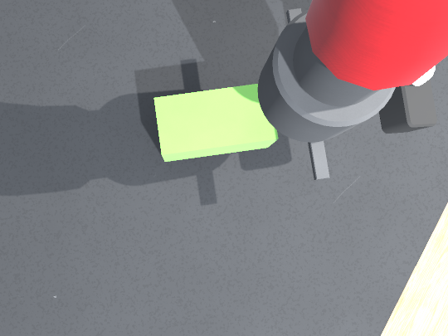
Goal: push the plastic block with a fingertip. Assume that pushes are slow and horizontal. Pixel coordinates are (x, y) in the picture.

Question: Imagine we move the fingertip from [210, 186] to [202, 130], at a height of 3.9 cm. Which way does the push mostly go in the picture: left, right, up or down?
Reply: up

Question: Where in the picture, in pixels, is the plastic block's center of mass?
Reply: [214, 124]

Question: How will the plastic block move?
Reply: It slides, and turns clockwise by about 20° (seen from above).
